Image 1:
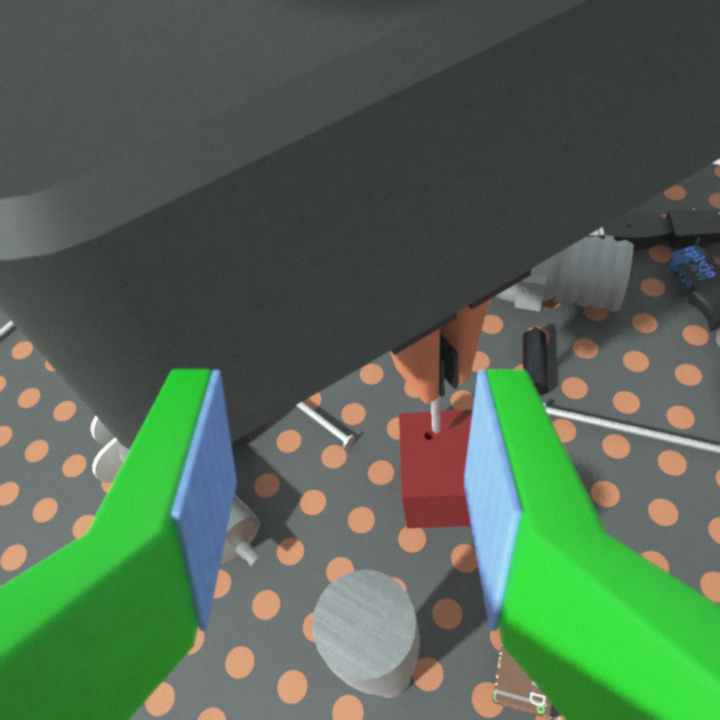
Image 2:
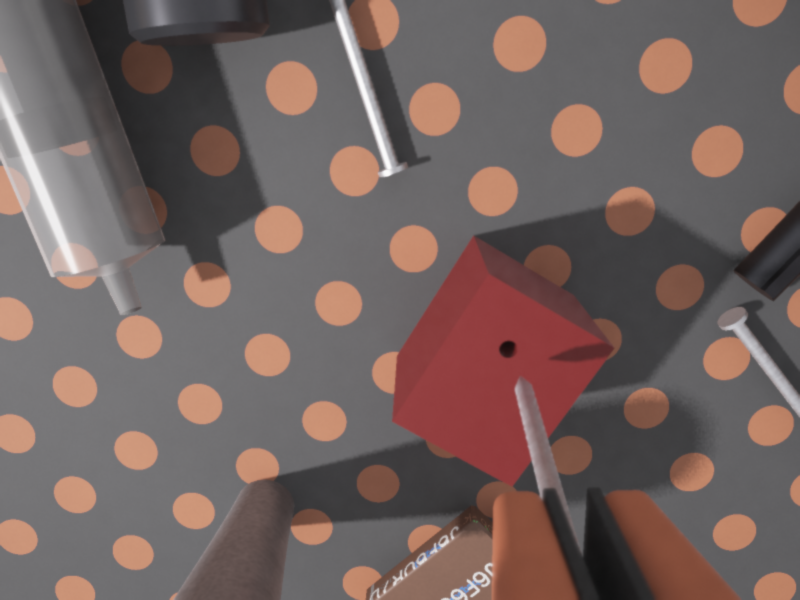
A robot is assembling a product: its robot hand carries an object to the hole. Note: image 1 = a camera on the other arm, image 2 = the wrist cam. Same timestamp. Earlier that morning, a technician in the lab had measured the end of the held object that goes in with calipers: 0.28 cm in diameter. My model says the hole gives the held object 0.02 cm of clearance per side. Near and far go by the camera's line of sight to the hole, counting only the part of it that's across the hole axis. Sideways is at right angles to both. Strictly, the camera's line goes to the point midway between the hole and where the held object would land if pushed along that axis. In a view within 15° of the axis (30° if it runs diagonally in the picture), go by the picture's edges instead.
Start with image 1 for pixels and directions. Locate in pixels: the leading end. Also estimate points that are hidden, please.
[436, 433]
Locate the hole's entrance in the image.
[428, 435]
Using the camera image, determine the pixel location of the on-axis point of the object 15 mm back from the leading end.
[436, 415]
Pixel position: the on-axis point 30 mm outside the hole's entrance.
[426, 394]
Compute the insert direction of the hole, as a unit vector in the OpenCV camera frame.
[0.11, 0.55, 0.83]
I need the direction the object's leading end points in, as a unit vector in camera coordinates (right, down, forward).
[0.11, 0.50, 0.86]
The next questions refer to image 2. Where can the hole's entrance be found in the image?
[508, 349]
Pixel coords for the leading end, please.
[520, 377]
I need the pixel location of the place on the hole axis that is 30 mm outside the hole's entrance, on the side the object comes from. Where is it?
[538, 433]
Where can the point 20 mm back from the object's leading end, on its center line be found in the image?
[537, 441]
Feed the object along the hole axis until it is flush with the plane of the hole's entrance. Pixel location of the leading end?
[516, 365]
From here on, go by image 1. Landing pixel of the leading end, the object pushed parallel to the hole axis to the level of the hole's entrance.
[436, 440]
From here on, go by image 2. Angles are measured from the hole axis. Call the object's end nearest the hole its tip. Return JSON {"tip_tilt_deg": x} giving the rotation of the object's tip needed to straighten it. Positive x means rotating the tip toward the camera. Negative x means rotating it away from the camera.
{"tip_tilt_deg": -2}
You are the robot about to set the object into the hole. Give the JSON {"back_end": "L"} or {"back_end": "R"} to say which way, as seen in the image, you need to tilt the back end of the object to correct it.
{"back_end": "R"}
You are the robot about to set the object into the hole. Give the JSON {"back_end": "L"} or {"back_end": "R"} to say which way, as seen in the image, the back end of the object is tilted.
{"back_end": "L"}
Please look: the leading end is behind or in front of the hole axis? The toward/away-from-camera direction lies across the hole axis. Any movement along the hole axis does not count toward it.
behind
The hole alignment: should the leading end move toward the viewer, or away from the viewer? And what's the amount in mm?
3 mm toward
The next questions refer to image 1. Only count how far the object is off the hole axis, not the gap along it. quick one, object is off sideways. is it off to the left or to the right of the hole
to the right
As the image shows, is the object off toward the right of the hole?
Yes
